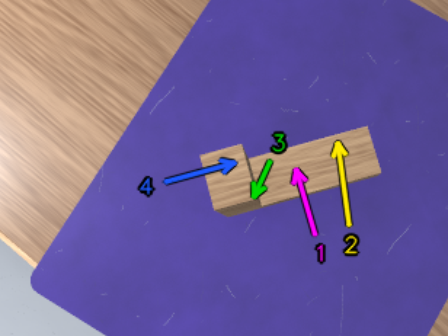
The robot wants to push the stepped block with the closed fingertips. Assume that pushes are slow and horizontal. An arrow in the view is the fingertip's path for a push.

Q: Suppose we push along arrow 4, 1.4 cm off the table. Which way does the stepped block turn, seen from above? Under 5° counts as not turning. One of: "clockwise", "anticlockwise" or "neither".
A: clockwise
